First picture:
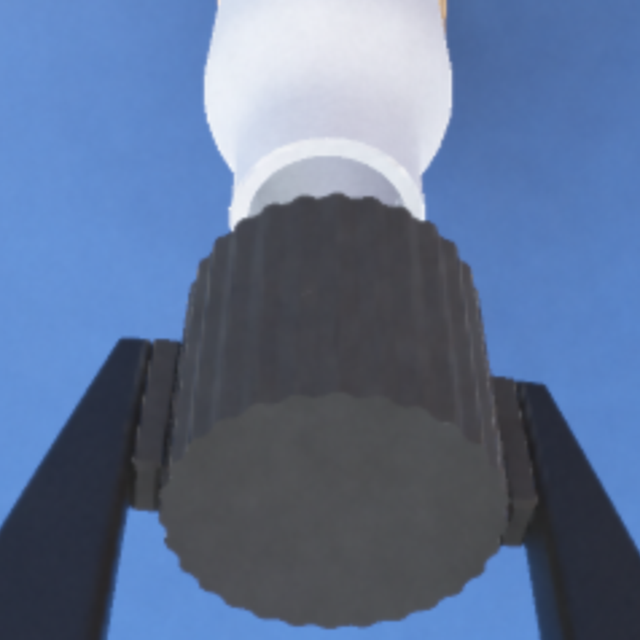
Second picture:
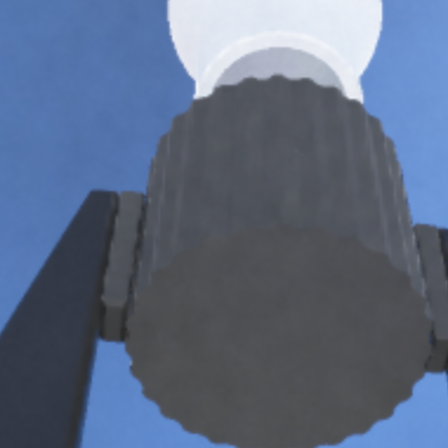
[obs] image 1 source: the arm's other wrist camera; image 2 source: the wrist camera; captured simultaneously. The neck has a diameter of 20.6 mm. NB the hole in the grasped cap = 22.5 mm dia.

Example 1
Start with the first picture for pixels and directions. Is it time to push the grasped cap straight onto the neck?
Yes. It's lined up and straight, so push it straight on.
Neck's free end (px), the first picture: [327, 224]
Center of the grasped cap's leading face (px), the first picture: [333, 316]
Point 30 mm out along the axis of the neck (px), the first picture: [326, 422]
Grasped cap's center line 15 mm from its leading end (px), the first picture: [333, 426]
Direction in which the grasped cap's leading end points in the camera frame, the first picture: [0.01, -0.65, 0.76]
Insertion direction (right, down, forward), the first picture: [0.01, -0.65, 0.76]
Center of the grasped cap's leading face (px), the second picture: [275, 187]
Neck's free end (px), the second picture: [278, 109]
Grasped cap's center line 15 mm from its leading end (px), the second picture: [277, 273]
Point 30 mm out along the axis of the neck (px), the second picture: [283, 259]
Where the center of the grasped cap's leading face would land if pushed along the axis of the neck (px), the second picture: [273, 114]
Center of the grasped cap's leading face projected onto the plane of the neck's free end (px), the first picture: [333, 219]
